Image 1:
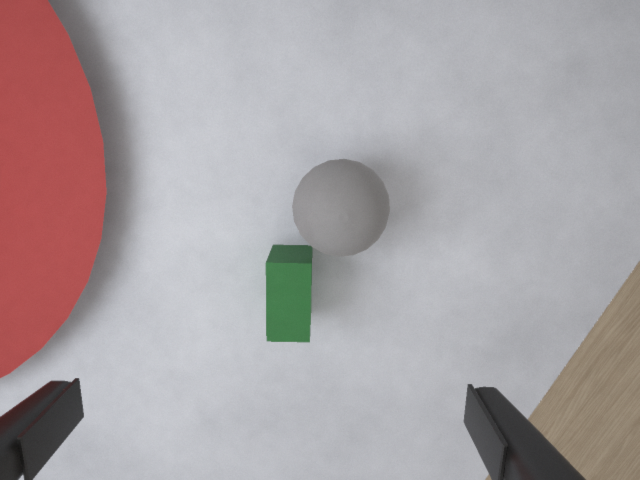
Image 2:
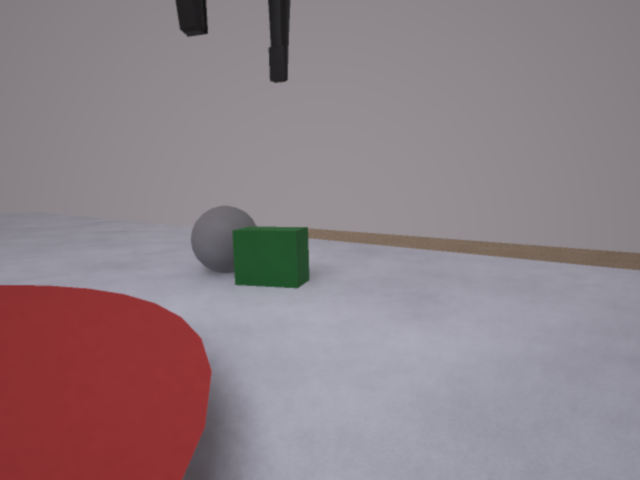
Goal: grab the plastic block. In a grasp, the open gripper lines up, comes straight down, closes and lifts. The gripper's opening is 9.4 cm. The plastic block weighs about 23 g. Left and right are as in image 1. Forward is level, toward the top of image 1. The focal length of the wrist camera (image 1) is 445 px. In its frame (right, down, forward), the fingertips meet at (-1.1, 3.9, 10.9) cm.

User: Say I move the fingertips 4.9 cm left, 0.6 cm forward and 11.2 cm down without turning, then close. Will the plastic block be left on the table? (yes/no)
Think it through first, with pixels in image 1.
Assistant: Open fingertips: (98, 252) and (292, 255)
Their height above the table: 1.4 cm
Way in: a finger hits the plastic block at (290, 263).
Answer: yes
